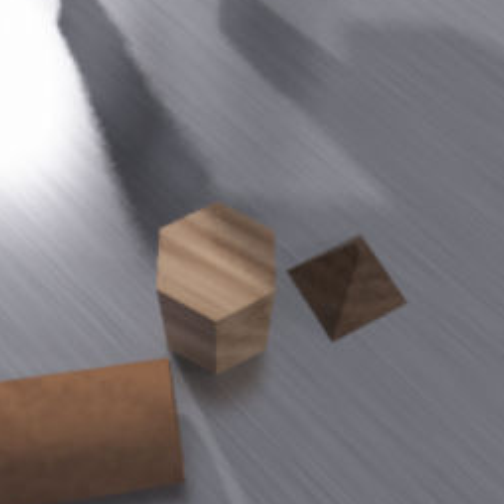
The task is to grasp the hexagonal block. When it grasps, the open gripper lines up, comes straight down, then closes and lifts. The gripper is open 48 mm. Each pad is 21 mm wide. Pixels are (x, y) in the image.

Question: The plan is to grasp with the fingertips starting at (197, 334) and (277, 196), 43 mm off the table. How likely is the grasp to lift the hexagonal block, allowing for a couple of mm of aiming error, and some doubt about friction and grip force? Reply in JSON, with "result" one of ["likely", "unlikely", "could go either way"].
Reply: {"result": "could go either way"}
